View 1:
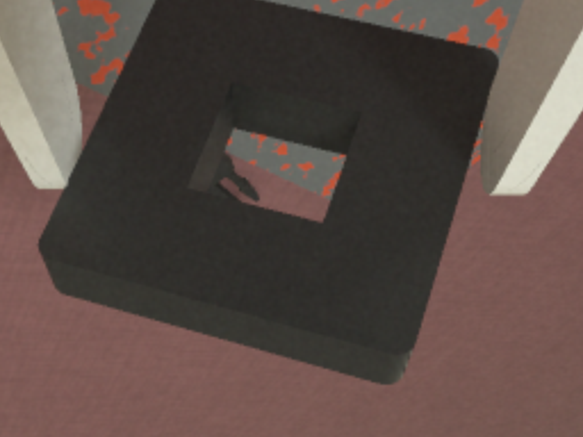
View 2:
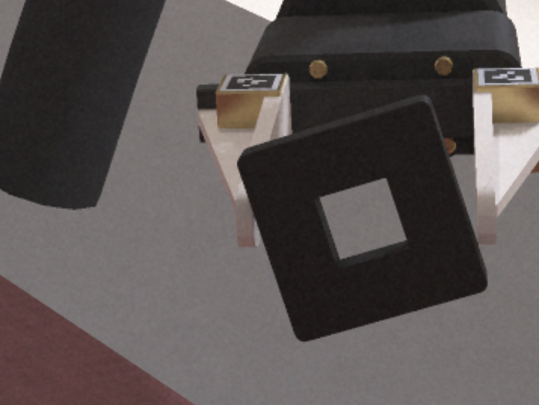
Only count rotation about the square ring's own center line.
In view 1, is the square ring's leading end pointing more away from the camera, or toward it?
Away
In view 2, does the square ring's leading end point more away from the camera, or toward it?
Toward
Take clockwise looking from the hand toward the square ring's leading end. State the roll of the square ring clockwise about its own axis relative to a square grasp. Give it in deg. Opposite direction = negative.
16.0
